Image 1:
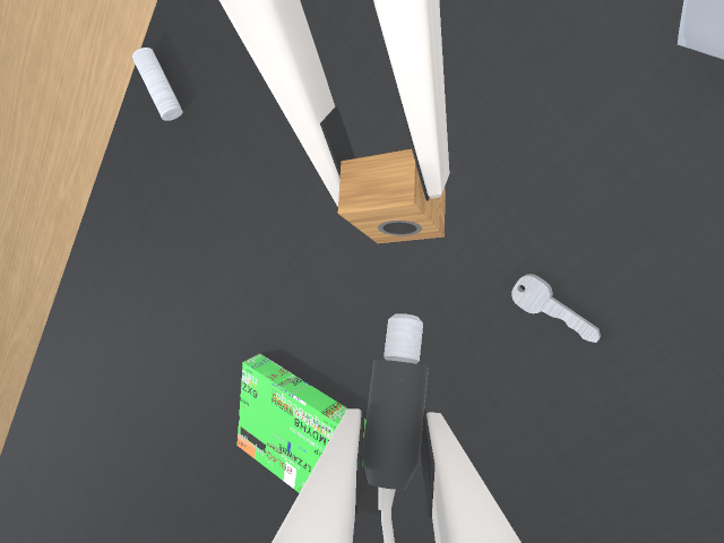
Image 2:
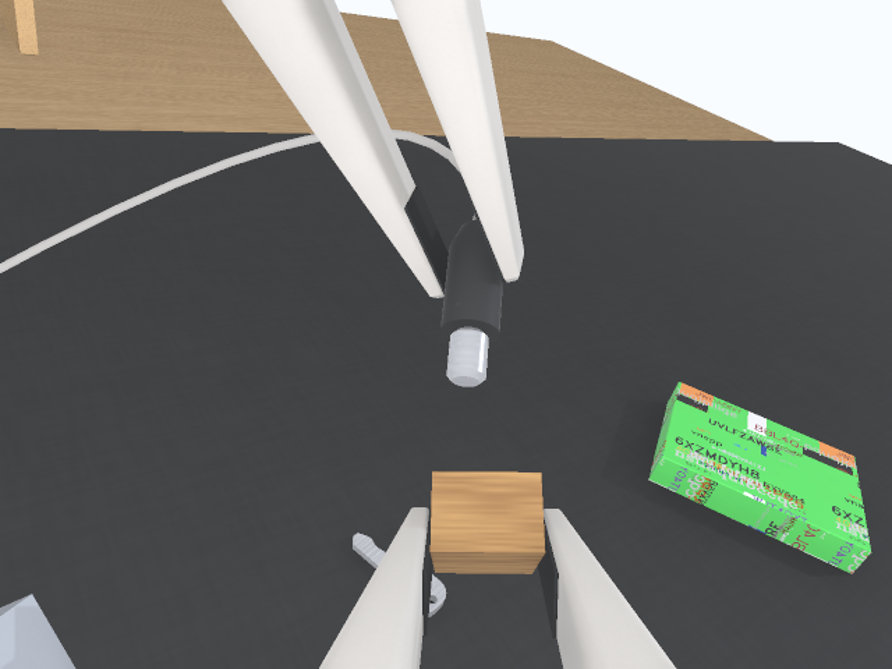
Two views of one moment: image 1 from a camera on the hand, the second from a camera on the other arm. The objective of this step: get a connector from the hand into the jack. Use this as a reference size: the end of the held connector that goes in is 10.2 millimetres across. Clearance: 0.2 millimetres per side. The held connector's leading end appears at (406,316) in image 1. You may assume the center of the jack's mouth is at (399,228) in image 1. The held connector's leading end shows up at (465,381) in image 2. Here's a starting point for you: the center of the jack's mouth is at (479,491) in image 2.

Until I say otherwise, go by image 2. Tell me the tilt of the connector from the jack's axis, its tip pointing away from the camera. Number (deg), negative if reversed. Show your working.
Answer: Tip at (465,381)
30 mm back along its center line: (474,280)
If it were straight, that would be at (466,282)
The difference has a component of 2.0 px toward the camera
At about 1.95 px/mm, that's 2.0 / 1.95 = 1.0 mm
Its back end leans asin(1.0 / 30) = 2° that way, so its tip points away from the camera
=> 2
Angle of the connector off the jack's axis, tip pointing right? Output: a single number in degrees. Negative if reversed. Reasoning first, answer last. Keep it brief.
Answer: Tip at (465,381)
30 mm back along its center line: (474,280)
If it were straight, that would be at (466,282)
The difference has a component of 8.4 px right
At about 3.62 px/mm, that's 8.4 / 3.62 = 2.3 mm
Its back end leans asin(2.3 / 30) = 4° that way, so its tip points left
=> -4
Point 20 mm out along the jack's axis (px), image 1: (397,291)
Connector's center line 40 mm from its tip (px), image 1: (390,459)
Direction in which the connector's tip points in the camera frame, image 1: [0.13, -0.96, 0.25]
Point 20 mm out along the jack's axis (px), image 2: (479,413)
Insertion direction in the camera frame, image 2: [-0.01, 0.89, -0.46]
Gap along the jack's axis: 28.0 mm
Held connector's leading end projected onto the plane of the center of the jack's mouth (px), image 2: (465,490)
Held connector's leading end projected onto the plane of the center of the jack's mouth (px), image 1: (408,225)
